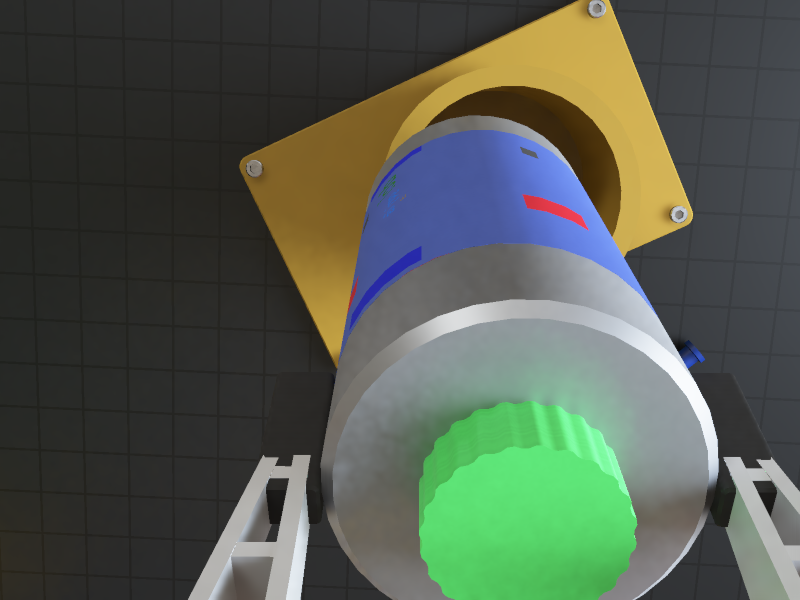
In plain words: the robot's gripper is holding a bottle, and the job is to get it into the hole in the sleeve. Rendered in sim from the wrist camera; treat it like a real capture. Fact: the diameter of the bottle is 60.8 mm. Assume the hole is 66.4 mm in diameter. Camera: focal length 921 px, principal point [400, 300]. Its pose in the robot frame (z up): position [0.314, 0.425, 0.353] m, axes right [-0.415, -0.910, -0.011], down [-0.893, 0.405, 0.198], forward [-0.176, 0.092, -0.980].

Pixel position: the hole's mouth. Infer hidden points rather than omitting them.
[510, 199]
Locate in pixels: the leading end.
[474, 222]
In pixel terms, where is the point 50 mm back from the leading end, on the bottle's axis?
[485, 291]
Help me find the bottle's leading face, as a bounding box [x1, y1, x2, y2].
[373, 121, 576, 314]
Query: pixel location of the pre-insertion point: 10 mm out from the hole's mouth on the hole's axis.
[513, 202]
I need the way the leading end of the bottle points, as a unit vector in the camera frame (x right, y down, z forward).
[0.02, -0.39, 0.92]
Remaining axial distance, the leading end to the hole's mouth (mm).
Hard to tell from nearly end-on: probably 9 to 38 mm. A side view would help.
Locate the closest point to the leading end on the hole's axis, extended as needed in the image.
[517, 205]
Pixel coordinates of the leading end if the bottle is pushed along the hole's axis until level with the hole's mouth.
[469, 214]
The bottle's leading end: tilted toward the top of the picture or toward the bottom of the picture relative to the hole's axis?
Up
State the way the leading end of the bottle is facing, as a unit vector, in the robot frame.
[0.18, -0.09, -0.98]
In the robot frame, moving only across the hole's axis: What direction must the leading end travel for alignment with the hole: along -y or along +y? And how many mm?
-y, 12.9 mm
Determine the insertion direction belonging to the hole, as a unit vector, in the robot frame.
[0.00, 0.00, -1.00]
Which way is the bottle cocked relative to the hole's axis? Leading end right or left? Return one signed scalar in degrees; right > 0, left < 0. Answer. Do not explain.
1
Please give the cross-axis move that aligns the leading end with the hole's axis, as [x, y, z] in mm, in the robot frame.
[-0.7, -12.9, 0.0]
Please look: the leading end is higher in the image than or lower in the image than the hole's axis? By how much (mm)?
Lower, 4.7 mm
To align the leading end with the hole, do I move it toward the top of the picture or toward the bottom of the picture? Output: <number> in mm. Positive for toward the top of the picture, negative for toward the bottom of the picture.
4.7
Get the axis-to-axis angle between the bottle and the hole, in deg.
12°
